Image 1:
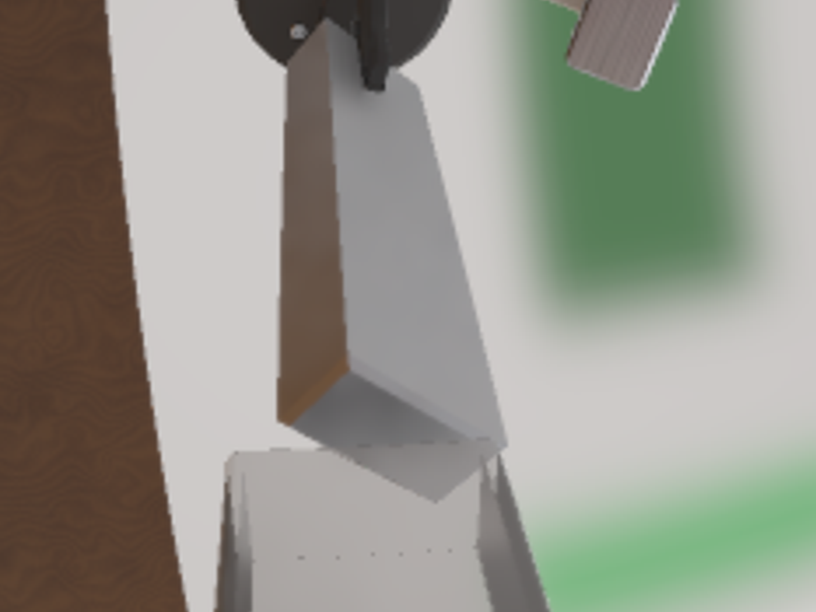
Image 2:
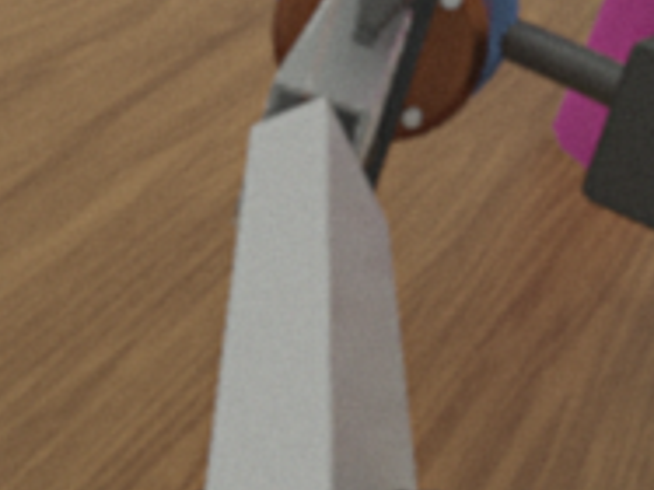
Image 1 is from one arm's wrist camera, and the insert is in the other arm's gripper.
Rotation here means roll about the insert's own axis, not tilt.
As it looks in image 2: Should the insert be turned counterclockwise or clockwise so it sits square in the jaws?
Clockwise
